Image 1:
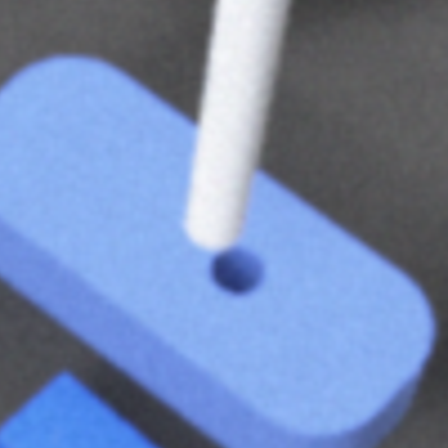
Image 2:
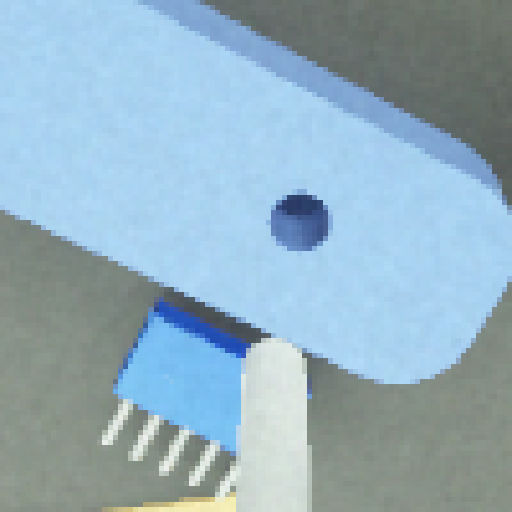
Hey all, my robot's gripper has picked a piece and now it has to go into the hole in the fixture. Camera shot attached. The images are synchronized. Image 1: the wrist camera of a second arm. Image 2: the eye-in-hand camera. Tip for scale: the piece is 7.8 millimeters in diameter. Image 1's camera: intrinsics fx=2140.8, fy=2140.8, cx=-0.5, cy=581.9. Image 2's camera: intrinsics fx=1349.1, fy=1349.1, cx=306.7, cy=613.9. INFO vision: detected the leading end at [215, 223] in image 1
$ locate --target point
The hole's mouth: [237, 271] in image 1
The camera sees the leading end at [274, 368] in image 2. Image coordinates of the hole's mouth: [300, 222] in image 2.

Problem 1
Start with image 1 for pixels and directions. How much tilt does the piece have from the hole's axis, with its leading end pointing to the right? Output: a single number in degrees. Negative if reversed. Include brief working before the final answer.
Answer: Leading end at [215, 223]
30 mm back along its center line: [239, 84]
If it were straight, that would be at [239, 84]
The difference has a component of 0.0 px to the left
At about 8.32 px/mm, that's 0.0 / 8.32 = 0.0 mm
Its tail end leans asin(0.0 / 30) = 0° that way
Final answer: 0
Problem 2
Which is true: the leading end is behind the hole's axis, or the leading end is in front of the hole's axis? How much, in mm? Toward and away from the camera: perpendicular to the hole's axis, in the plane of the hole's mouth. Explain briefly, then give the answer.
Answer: Image 1: leading end at [215, 223], hole at [237, 271]
Image 2: leading end at [274, 368], hole at [300, 222]
Let g be the gap along the axis, d the offset away from image 1's camera, and s the offset to the right in image 1
s ≈ -4.1 mm
In image 1 it looks 5.6 mm out along the axis: 0.54 g + 0.84 d + 0.01 s = 5.6
In image 2 it looks 17.0 mm out along the axis: 0.34 g - 0.94 d - 0.03 s = 17.0
Solving: g = 24.6 mm, d = -9.1 mm
Final answer: In front, 9.1 mm
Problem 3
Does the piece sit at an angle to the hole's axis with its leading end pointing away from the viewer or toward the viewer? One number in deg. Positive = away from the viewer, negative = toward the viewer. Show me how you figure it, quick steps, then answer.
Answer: Leading end at [215, 223]
30 mm back along its center line: [239, 84]
If it were straight, that would be at [239, 84]
The difference has a component of 0.0 px toward the viewer
At about 6.78 px/mm, that's 0.0 / 6.78 = 0.0 mm
Its tail end leans asin(0.0 / 30) = 0° that way
Final answer: 0
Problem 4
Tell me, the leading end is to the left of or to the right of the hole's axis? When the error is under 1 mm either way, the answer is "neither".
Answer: Left
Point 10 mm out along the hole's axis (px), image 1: [244, 232]
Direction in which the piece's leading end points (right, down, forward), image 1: [0.00, 0.41, 0.91]
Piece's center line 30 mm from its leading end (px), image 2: [273, 493]
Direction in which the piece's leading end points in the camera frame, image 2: [-0.02, -0.59, 0.81]
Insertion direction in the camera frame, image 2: [-0.02, -0.59, 0.81]
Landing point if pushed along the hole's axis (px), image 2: [274, 289]
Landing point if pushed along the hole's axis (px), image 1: [199, 319]
